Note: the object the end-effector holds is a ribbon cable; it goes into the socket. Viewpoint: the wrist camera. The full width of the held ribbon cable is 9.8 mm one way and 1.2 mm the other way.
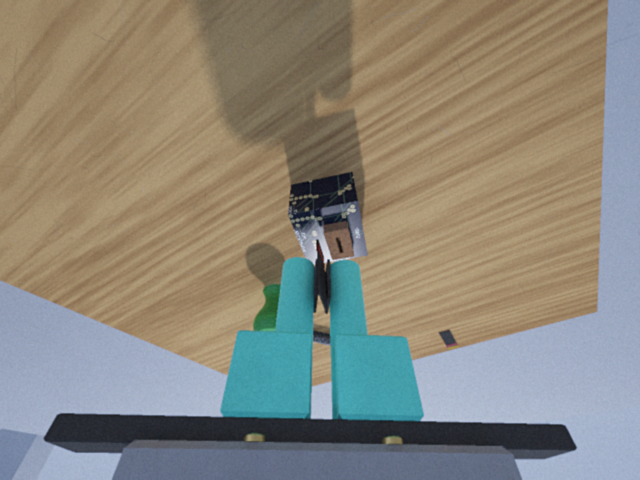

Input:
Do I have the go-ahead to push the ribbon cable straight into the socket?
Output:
Not yet. Swing the ribbon cable's back end 15.3° further from the camera, pivoting on its tip. Twist it 2.5° clockwise, as seen from its back end. Move the ribbon cable 9 mm to the right and 2 mm further from the camera. Then slide it straight in.
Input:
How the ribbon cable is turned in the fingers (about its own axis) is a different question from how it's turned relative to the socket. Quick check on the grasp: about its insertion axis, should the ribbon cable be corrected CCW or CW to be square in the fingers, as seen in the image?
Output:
CW
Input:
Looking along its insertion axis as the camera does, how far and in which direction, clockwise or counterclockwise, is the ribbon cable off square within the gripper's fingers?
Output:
It's 20.6° counterclockwise off square in the fingers.
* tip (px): (320, 248)
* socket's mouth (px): (339, 245)
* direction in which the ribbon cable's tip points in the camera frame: [-0.03, -0.48, 0.88]
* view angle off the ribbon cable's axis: 31.1°
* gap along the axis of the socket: 3 mm
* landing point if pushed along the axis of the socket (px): (320, 244)
